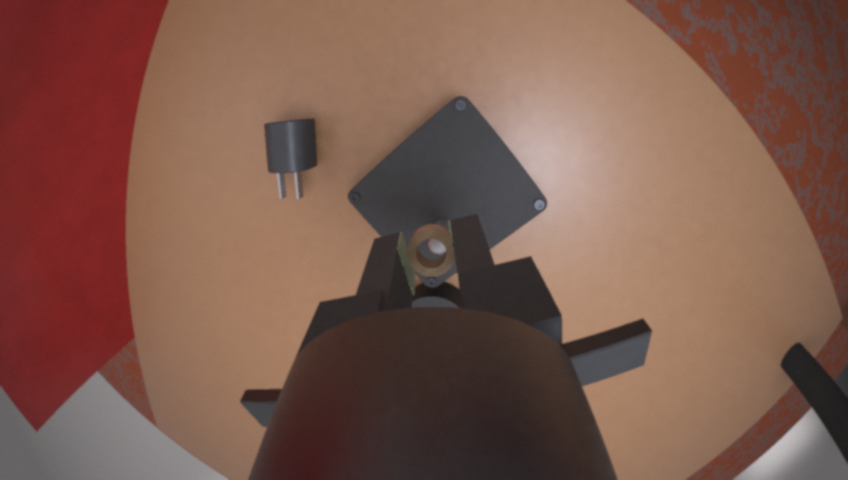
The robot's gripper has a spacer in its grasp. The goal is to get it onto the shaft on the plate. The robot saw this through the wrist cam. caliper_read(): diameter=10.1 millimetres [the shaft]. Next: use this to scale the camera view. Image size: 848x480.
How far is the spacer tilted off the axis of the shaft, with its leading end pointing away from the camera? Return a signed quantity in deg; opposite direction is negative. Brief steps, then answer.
If it were straight, the spacer would be seen about 24° from end-on
It's seen about 15° from end-on
Its back end leans 24 - 15 = 9° towards the camera, so its leading end points away from the camera
Answer: 9
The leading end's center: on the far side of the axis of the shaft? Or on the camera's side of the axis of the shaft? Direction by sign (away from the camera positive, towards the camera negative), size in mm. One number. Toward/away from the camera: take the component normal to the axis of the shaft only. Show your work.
Leading end at (432, 246), shaft at (438, 246)
Gap along the axis ≈ 11.0 mm
Pushed straight on, it lands at (435, 237)
Its miss has a component of 7.4 px towards the camera
Scale that way ≈ 1.81 px/mm
Offset = 7.4 / 1.81 = 4.1 mm
Answer: -4.1
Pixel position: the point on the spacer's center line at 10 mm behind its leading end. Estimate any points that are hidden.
(431, 251)
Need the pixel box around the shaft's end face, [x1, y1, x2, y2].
[431, 239, 445, 252]
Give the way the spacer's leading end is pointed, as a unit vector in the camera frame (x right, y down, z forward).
[0.06, -0.23, 0.97]
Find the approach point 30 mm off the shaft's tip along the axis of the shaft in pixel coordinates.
(430, 273)
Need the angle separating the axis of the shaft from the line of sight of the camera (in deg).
24
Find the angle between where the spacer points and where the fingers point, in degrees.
13
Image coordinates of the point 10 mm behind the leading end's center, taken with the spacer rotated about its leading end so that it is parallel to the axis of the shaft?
(429, 254)
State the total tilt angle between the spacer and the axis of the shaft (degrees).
9
